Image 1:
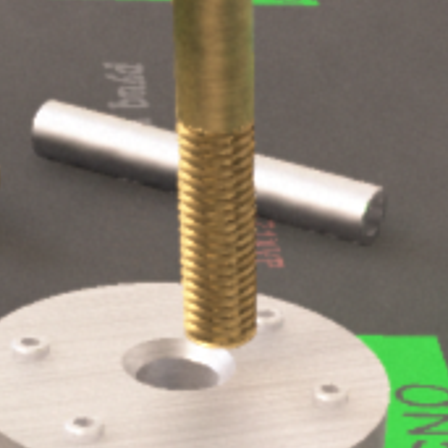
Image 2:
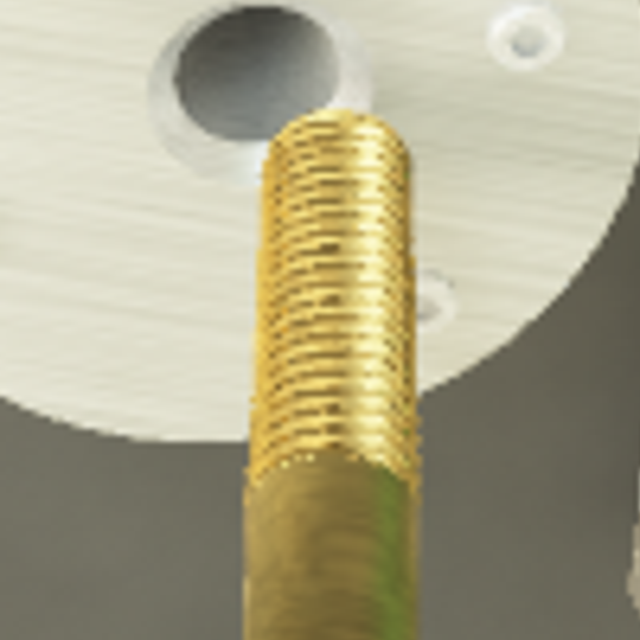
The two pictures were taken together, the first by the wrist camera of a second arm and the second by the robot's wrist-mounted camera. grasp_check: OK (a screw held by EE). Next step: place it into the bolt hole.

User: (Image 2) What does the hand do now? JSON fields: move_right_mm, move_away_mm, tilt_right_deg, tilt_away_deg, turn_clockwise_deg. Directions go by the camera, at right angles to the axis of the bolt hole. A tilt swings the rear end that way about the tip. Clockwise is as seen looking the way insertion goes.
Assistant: {"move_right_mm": -4.0, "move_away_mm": -3.5, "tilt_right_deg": 7, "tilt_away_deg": -1, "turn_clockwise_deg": 0}
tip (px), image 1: (220, 331)
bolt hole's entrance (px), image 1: (178, 363)
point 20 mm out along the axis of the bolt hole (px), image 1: (185, 226)
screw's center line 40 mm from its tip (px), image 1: (213, 58)
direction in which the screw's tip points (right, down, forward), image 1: [-0.03, 0.81, 0.59]
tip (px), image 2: (336, 164)
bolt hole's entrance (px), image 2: (260, 92)
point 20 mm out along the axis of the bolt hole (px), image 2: (292, 275)
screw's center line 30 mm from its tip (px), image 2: (332, 484)
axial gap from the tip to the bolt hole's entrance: 5 mm
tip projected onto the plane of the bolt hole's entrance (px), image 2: (328, 122)
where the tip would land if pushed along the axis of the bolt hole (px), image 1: (218, 364)
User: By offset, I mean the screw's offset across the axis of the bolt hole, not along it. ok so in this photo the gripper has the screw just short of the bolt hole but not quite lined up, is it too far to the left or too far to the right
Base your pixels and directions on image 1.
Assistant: too far to the right
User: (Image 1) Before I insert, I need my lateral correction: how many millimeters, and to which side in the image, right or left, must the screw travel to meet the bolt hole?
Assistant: 5 mm, left
